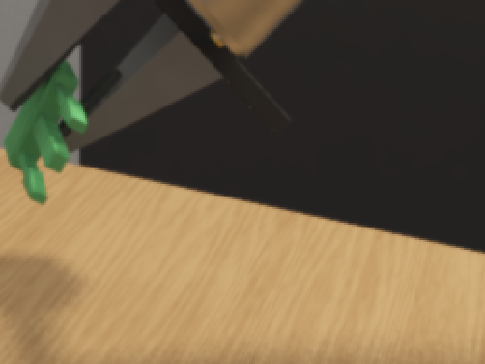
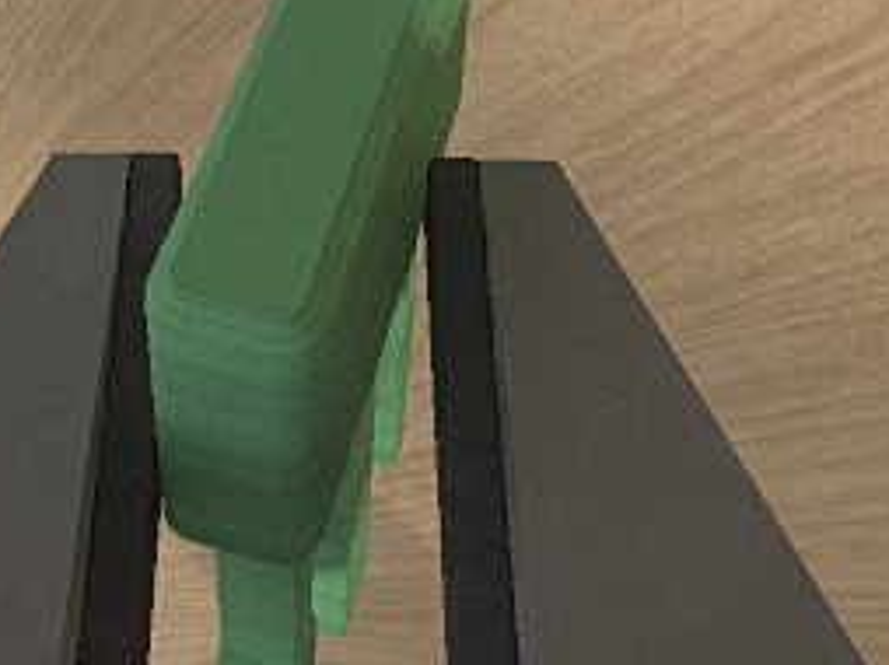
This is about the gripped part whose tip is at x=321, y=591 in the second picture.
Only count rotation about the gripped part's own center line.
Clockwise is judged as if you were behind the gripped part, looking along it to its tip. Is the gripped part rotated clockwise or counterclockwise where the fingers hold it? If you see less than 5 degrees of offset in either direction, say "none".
clockwise

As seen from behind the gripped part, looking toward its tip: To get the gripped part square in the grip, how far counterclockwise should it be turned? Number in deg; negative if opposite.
16

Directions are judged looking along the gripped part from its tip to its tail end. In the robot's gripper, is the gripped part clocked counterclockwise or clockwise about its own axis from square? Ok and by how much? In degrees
16 degrees counterclockwise

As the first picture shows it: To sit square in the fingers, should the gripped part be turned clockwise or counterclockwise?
clockwise
